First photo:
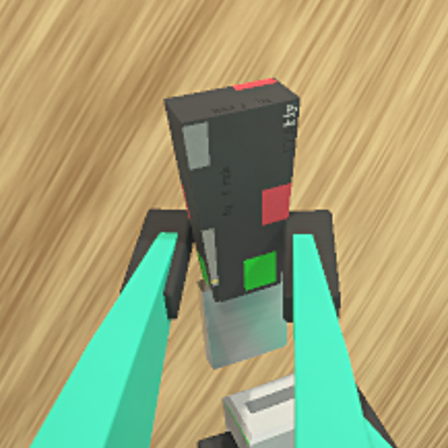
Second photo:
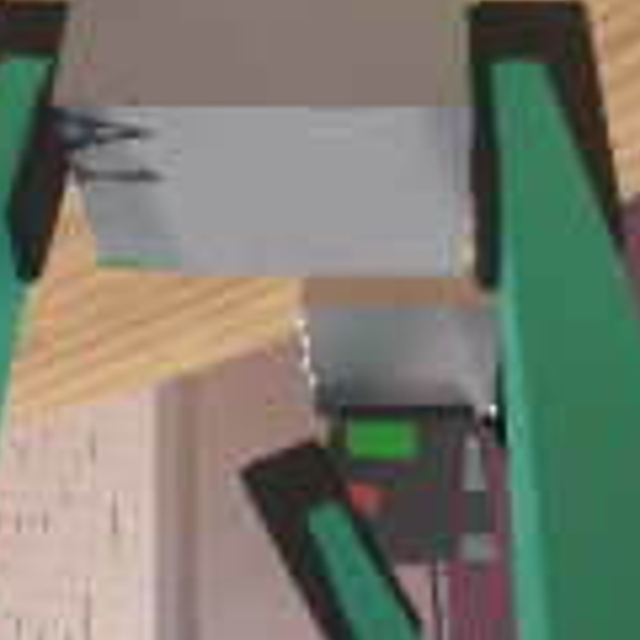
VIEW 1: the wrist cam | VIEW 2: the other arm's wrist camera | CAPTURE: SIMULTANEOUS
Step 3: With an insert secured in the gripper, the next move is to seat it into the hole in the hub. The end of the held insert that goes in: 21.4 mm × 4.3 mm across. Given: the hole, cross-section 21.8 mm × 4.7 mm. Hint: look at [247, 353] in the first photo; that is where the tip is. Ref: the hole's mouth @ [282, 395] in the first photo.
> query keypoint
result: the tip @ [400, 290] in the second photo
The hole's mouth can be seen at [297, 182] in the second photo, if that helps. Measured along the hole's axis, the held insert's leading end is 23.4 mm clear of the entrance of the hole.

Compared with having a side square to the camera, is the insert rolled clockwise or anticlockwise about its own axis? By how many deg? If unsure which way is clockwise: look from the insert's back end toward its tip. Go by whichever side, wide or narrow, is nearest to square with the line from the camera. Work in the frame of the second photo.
1° anticlockwise

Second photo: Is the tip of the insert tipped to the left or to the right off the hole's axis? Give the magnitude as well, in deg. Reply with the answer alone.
0°

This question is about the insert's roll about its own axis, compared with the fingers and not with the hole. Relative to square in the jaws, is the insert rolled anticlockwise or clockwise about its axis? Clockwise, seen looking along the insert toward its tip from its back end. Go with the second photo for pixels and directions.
anticlockwise

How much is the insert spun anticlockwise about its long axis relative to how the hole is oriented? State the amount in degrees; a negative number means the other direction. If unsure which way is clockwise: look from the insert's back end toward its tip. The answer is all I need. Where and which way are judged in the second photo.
0

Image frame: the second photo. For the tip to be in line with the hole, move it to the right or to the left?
left

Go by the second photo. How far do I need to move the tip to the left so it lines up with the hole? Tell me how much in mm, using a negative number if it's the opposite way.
9
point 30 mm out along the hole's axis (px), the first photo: [280, 327]
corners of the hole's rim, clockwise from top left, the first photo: [244, 402], [312, 377], [319, 388], [251, 414]
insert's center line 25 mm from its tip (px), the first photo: [242, 284]
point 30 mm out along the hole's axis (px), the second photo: [314, 325]
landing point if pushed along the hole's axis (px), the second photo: [396, 175]
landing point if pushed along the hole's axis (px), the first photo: [251, 404]
